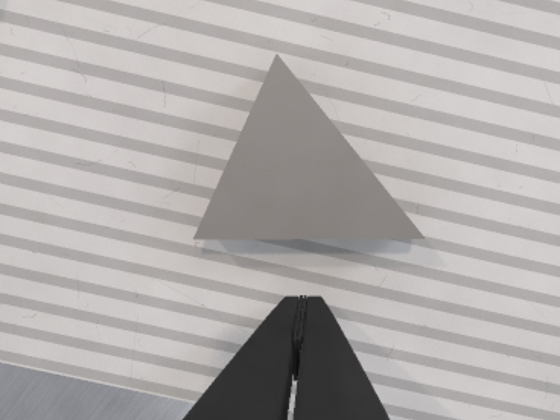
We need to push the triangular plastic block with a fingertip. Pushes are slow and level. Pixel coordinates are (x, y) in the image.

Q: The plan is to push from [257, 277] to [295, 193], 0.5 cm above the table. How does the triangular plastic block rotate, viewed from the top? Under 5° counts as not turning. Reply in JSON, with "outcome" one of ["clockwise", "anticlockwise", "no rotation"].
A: {"outcome": "no rotation"}
